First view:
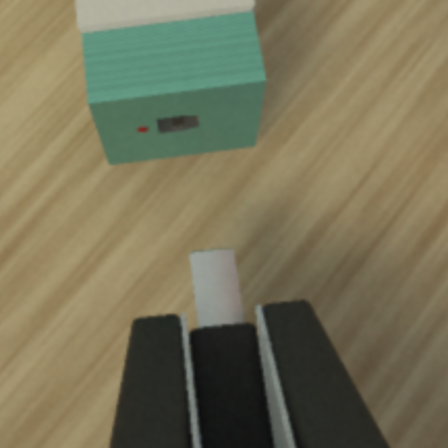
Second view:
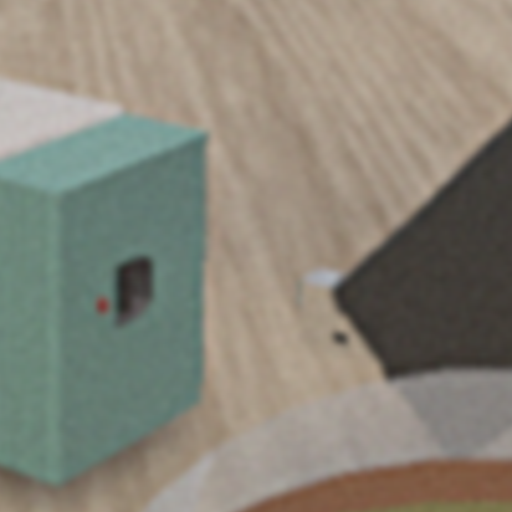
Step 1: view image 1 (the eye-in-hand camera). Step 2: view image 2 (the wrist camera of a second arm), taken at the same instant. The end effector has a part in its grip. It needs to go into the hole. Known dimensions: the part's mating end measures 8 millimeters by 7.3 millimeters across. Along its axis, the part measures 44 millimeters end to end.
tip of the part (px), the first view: (211, 253)
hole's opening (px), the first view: (178, 123)
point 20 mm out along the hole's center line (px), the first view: (193, 232)
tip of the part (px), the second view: (316, 302)
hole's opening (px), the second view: (134, 289)
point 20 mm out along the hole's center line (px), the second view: (270, 328)
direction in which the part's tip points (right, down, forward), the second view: [-0.78, -0.17, 0.60]
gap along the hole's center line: 25 mm
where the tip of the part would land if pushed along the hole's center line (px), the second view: (146, 255)
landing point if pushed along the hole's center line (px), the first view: (190, 115)
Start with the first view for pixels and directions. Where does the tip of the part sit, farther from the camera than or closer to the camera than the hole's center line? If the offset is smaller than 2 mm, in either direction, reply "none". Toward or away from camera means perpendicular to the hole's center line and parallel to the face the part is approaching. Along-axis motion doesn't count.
closer
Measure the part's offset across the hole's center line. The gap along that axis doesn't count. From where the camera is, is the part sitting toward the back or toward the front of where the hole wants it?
front
